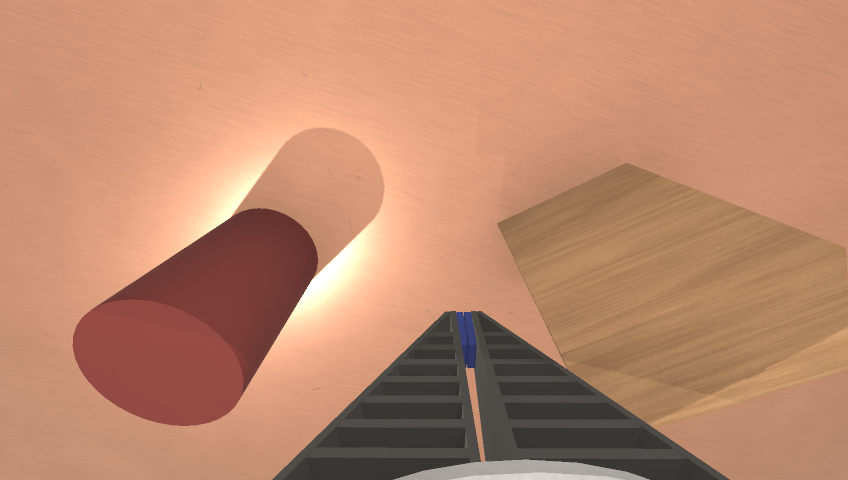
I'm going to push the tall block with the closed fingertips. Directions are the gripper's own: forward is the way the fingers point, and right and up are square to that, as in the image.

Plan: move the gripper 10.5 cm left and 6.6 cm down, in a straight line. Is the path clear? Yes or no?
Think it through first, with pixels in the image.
Path of the gripper's tip: (462, 323) to (192, 459)
Height above the table: 5.3 cm to 5.3 cm
Nothing is in the way.
Answer: Yes

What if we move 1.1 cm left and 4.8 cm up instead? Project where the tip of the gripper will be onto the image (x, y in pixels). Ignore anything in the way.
(427, 174)

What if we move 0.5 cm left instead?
(446, 323)

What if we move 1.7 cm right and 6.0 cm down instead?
(501, 451)

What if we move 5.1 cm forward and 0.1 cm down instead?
(453, 253)
